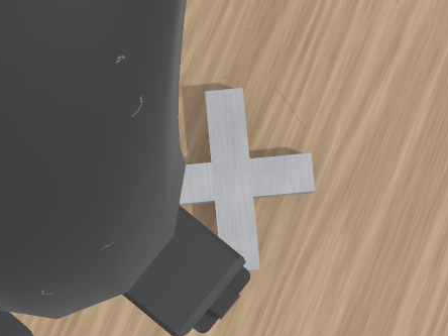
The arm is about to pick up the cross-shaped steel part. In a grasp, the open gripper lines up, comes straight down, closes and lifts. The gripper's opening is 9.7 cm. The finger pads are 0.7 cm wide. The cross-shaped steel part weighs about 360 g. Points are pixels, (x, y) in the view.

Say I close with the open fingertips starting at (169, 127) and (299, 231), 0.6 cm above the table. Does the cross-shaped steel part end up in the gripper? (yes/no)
yes
